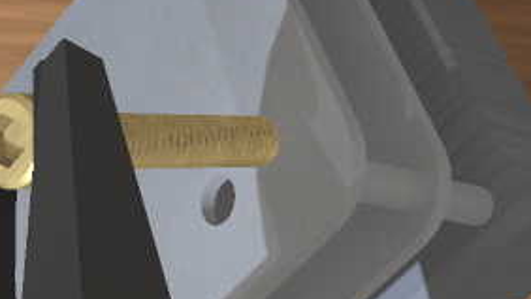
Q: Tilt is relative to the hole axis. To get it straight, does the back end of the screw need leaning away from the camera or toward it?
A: Away from the camera
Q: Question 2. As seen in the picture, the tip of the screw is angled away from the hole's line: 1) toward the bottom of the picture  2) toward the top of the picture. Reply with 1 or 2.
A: 2
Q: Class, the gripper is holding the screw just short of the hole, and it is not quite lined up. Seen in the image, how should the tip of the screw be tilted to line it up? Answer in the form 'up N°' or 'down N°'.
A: down 8°
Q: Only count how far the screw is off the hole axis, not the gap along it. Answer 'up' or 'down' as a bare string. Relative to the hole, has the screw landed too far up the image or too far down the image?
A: up
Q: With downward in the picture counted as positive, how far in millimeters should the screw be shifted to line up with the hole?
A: +8 mm
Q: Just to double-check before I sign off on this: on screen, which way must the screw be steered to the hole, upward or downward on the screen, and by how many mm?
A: Downward, 8 mm
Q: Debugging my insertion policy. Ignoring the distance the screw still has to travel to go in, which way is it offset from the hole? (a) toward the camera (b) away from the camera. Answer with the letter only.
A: a
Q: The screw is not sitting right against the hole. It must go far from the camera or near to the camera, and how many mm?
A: Far from the camera, by 18 mm.
